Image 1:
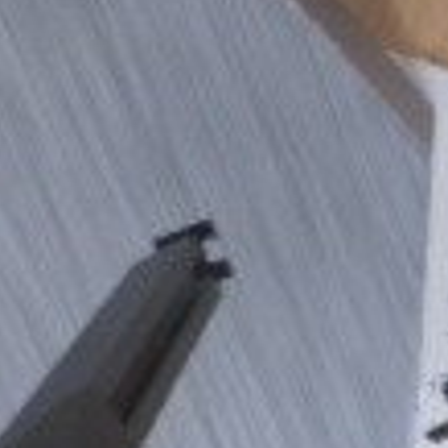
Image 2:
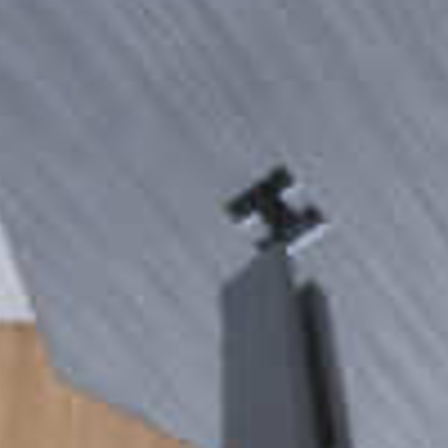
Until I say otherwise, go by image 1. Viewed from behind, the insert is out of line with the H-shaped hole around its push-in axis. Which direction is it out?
Counterclockwise
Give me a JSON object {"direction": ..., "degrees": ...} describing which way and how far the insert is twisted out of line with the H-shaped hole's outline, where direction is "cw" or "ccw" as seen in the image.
{"direction": "ccw", "degrees": 6}
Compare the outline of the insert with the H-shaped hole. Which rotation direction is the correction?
Clockwise
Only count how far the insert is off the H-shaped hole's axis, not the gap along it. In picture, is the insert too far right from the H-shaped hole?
Yes
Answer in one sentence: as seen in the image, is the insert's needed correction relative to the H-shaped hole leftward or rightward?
Its needed correction is leftward.
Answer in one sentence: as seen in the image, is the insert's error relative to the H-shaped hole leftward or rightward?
Its error is rightward.
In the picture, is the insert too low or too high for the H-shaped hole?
It's too high in the picture.
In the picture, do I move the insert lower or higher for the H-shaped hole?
Move it lower in the picture.
